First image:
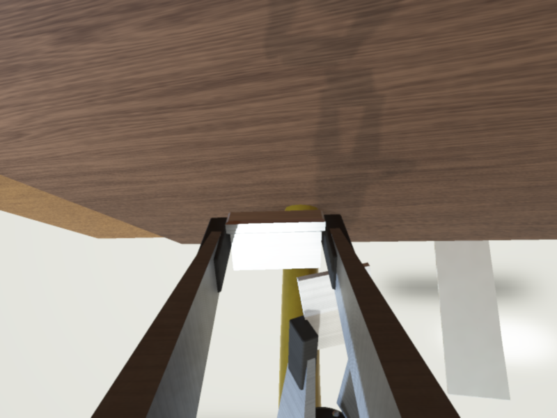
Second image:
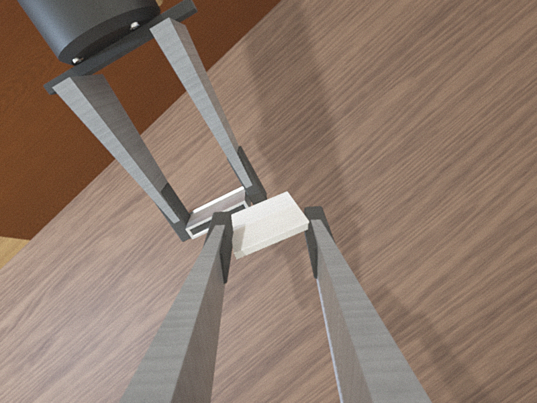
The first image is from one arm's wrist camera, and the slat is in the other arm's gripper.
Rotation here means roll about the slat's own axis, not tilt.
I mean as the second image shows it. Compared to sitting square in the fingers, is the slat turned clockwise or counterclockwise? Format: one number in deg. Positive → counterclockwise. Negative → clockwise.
18

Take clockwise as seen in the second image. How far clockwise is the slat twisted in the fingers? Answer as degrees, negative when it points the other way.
-18

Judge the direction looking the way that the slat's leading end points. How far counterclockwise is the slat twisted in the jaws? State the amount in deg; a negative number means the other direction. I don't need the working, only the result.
18
